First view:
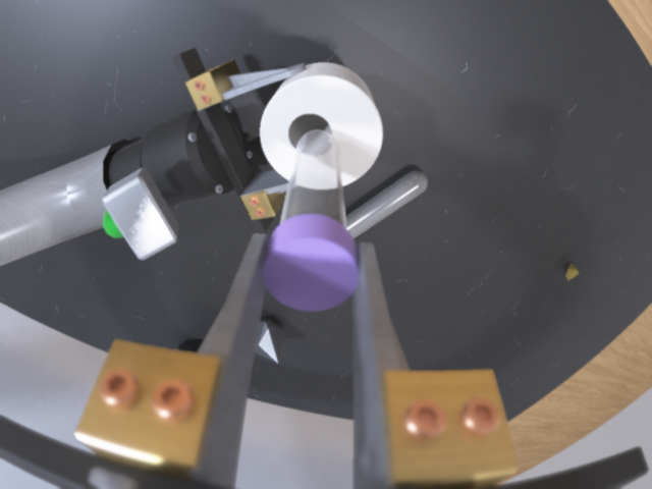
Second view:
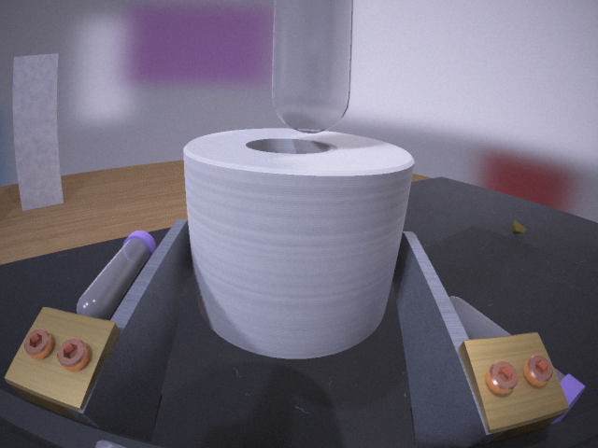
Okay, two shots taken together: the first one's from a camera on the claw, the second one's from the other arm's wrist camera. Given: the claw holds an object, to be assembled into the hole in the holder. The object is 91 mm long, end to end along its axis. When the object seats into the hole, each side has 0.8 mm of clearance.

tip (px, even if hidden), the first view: (318, 144)
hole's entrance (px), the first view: (310, 134)
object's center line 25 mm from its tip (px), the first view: (316, 165)
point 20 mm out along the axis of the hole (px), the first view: (306, 150)
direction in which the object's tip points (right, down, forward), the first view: [0.00, -0.58, 0.82]
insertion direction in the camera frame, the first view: [0.02, -0.60, 0.80]
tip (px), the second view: (309, 132)
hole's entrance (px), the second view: (288, 145)
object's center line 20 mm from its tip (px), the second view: (312, 50)
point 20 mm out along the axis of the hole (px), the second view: (292, 59)
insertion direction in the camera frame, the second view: [-0.05, 0.91, 0.40]
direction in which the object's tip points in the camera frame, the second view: [-0.03, 0.93, 0.38]
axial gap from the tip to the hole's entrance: 2.9 mm
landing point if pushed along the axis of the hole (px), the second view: (309, 144)
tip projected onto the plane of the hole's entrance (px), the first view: (318, 142)
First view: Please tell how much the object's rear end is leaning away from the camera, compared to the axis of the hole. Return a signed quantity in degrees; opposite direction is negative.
-2
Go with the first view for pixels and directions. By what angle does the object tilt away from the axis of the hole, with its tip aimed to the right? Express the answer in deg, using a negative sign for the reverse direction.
-1
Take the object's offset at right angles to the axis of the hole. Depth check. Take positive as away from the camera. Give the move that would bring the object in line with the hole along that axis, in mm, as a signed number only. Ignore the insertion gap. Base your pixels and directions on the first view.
-3.2
